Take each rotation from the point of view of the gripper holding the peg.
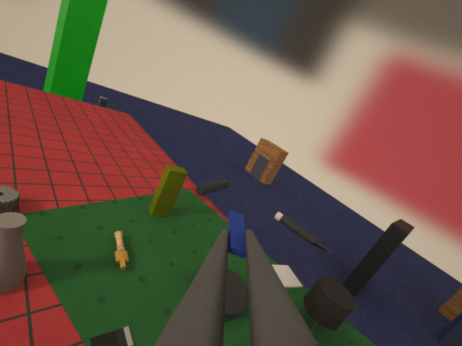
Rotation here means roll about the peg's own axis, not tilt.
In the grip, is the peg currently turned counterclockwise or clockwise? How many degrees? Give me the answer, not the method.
Clockwise, 26.0°
